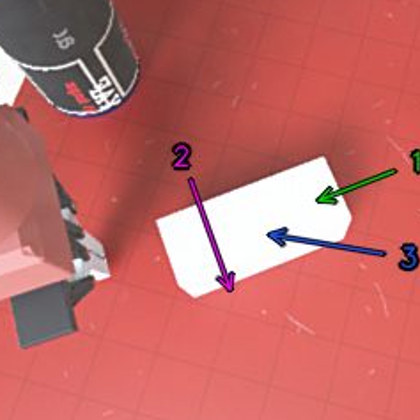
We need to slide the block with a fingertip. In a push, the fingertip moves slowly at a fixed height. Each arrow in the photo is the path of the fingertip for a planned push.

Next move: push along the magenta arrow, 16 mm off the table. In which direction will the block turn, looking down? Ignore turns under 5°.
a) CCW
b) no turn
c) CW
a

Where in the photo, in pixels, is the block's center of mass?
(256, 230)

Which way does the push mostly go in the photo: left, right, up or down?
down

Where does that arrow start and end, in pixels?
From (190, 179) to (230, 289)
